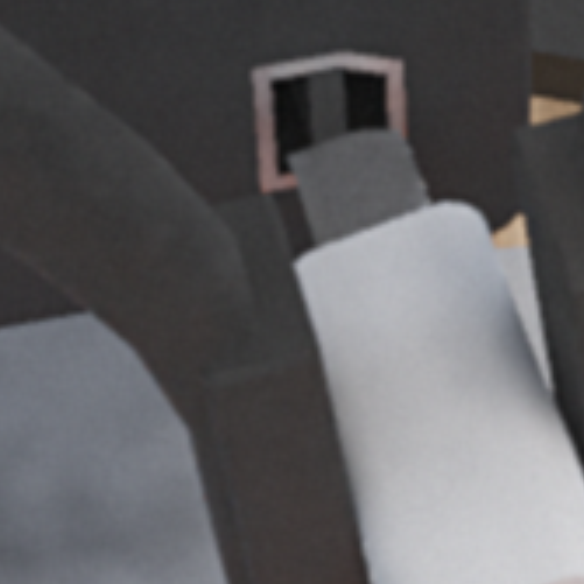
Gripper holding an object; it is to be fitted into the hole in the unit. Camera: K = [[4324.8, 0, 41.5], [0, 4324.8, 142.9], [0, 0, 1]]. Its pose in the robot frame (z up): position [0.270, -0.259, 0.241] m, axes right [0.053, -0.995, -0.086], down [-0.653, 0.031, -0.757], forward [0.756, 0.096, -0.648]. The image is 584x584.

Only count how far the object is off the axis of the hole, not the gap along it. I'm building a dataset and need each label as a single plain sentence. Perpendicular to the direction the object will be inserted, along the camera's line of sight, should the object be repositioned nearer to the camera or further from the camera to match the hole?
It should be repositioned nearer to the camera.

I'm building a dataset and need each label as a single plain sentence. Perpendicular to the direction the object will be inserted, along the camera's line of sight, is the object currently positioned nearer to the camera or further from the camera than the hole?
It is positioned further from the camera.

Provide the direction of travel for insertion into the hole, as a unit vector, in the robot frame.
[0.97, 0.23, 0.00]

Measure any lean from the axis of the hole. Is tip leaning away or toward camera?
away

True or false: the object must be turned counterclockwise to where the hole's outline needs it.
False

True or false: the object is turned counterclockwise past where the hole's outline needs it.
True

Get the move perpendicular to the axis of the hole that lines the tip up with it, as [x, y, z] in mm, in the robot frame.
[-0.3, 1.1, 3.5]

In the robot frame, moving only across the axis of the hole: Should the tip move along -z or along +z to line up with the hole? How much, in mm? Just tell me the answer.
+z, 3.5 mm

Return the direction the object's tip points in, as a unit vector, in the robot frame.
[0.98, 0.21, -0.06]
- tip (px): [359, 179]
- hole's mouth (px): [330, 117]
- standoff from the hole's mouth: 2.5 mm
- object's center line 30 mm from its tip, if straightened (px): [477, 504]
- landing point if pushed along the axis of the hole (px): [350, 155]
